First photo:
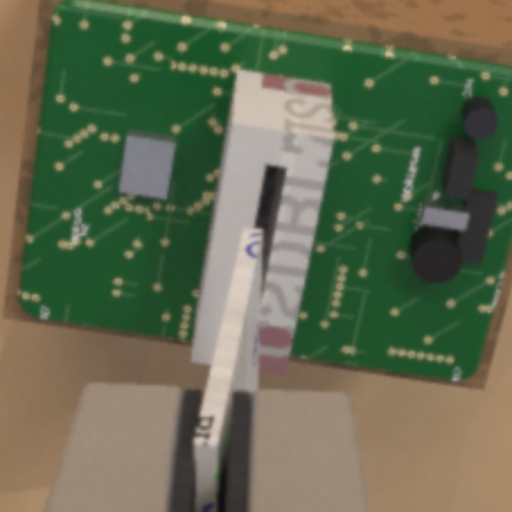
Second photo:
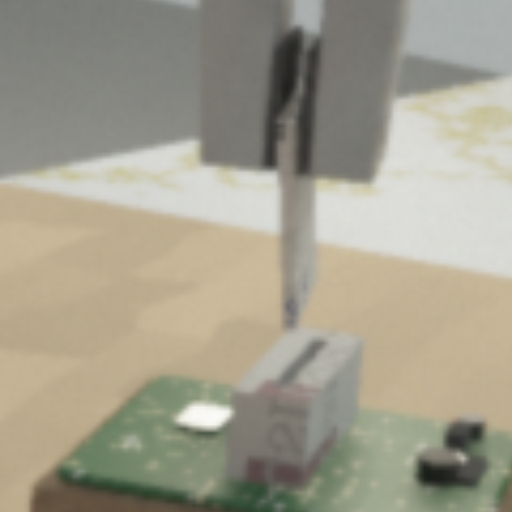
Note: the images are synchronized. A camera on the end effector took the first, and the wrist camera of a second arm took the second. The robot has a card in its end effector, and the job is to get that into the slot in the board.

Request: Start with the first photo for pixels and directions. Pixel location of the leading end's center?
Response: (251, 316)
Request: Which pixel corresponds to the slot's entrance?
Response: (259, 253)
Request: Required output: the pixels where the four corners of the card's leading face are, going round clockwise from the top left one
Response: (244, 226), (263, 228), (257, 401), (239, 399)
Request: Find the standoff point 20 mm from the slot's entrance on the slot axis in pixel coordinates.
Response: (255, 364)
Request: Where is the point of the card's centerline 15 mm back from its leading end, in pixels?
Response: (231, 411)
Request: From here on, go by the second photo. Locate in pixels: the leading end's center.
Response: (300, 305)
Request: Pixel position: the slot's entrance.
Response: (301, 362)
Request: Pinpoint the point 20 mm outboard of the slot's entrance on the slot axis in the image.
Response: (312, 237)
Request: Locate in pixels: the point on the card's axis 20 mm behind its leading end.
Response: (297, 178)
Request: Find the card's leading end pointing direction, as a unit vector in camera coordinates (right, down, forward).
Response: [0.00, 0.97, 0.26]
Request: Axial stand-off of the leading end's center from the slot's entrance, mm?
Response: 10 mm
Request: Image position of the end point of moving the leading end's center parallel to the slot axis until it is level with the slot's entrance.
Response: (295, 365)
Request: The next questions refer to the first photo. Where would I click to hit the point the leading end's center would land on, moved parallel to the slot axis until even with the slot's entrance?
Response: (253, 266)
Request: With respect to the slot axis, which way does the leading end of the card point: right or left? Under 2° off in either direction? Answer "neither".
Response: right
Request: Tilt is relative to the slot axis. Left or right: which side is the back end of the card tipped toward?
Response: Left
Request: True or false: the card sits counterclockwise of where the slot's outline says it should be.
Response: True.
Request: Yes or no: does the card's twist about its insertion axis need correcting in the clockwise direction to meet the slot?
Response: Yes
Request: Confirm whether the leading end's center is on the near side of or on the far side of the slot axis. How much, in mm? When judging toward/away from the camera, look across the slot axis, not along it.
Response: 2 mm to the far side
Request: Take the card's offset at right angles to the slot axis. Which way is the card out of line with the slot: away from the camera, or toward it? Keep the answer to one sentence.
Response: It is out of line away from the camera.
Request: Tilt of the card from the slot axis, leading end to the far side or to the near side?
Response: near side
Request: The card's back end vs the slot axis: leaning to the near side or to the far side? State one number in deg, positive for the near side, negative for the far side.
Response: -2
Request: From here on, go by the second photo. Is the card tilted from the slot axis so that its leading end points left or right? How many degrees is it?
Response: 6° right
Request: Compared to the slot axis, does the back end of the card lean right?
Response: no
